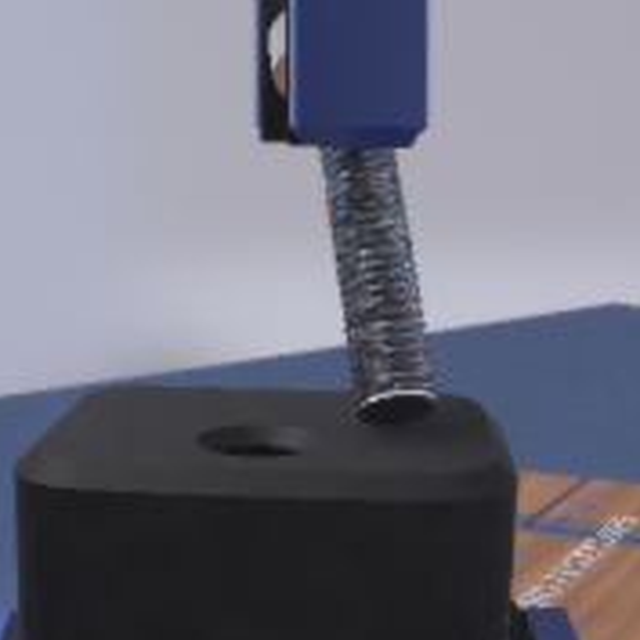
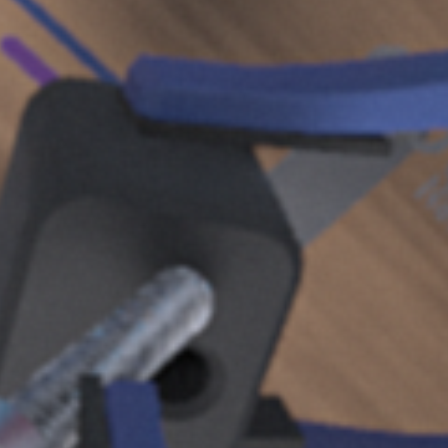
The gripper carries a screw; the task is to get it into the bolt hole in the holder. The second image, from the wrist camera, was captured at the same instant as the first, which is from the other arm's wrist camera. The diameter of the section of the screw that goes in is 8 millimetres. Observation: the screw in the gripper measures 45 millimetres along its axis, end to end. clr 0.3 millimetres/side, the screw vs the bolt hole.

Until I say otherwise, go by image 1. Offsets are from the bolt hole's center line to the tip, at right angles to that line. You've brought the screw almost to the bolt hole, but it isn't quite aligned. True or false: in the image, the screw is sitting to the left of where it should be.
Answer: False
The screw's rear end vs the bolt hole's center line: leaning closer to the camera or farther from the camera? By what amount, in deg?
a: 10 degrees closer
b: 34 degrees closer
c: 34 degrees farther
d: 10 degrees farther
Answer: c
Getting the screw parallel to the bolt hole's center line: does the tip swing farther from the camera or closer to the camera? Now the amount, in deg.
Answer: 34 degrees farther
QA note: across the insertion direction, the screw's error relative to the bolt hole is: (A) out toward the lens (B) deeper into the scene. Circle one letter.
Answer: B
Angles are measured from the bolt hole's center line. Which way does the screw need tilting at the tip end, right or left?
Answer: Left
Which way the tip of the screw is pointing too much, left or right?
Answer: It points too much to the right.
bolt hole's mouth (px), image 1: (258, 440)
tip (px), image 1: (397, 411)
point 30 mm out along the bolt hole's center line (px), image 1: (260, 110)
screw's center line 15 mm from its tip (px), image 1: (376, 269)
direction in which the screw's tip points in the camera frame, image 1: [0.08, 0.90, -0.44]
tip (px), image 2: (184, 296)
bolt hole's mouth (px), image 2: (179, 382)
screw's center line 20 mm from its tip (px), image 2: (97, 372)
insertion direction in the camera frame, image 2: [0.05, -0.31, 0.95]
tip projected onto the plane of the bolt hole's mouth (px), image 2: (181, 288)
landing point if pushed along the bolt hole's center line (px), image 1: (396, 433)
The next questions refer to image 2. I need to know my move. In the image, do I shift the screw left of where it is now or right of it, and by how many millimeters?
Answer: Left of it, 2.9 mm
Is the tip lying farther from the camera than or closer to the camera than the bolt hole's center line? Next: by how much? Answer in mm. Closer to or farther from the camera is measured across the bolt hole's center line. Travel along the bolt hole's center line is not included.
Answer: 12.9 mm closer
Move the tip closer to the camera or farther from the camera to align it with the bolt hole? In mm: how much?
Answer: 12.9 mm farther
